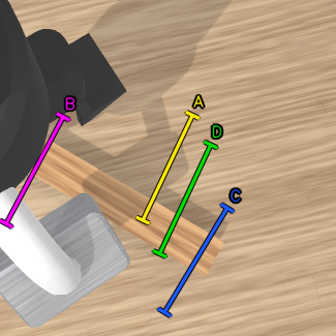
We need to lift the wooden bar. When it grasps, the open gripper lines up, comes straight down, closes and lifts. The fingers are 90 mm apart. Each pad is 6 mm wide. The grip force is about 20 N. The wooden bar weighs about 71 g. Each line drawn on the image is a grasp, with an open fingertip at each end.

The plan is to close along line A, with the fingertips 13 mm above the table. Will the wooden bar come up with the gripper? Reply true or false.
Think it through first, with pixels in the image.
Open fingertips: [142, 220] and [192, 115]
Way in: a finger hits the wooden bar at [149, 225].
Answer: false
